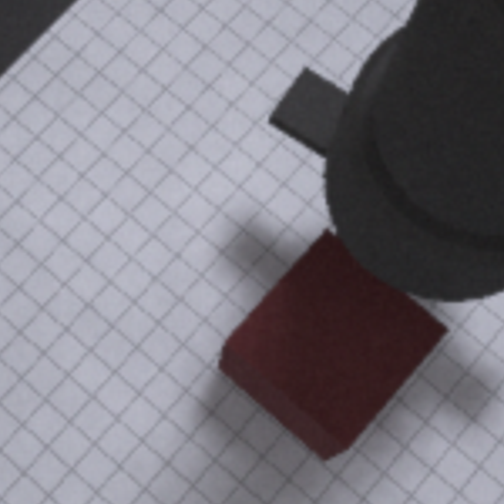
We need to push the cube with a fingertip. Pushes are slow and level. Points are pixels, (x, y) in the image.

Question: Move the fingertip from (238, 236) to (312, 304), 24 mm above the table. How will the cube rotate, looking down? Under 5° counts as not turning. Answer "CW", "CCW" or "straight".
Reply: CW
